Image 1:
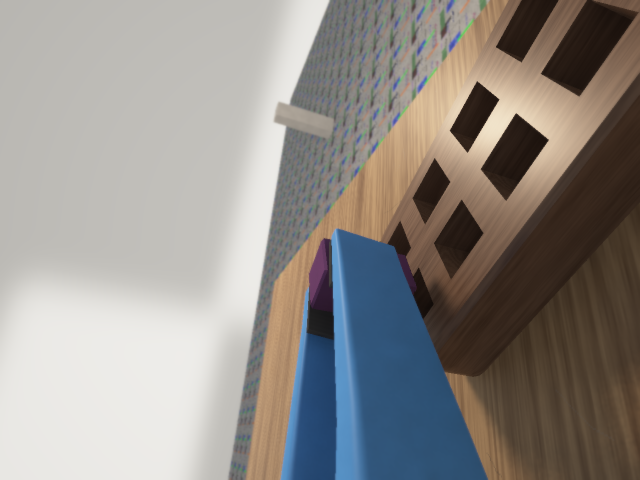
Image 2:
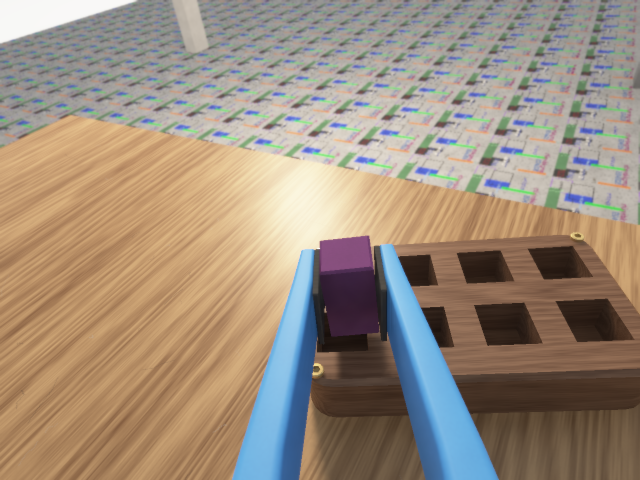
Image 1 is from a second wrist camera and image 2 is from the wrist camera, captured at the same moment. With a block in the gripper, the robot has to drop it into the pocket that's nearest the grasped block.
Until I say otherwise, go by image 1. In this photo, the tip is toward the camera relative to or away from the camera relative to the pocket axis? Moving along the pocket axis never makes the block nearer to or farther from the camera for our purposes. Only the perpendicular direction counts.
toward

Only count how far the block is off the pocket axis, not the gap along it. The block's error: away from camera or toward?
Toward the camera.

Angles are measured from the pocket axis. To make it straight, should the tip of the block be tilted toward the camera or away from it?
The tip should be tilted 2° away from the camera.
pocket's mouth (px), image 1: (413, 303)
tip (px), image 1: (402, 289)
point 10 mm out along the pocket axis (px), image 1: (391, 298)
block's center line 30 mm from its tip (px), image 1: (329, 274)
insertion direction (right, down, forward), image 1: [0.94, 0.22, 0.26]
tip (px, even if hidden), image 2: (354, 317)
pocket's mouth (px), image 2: (342, 330)
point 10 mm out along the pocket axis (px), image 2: (340, 315)
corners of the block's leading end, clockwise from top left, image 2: (333, 304), (373, 300), (377, 332), (333, 336)
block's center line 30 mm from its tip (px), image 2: (346, 263)
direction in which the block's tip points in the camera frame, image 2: [0.14, 0.77, 0.62]
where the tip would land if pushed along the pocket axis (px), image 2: (355, 329)
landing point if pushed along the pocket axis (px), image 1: (419, 292)
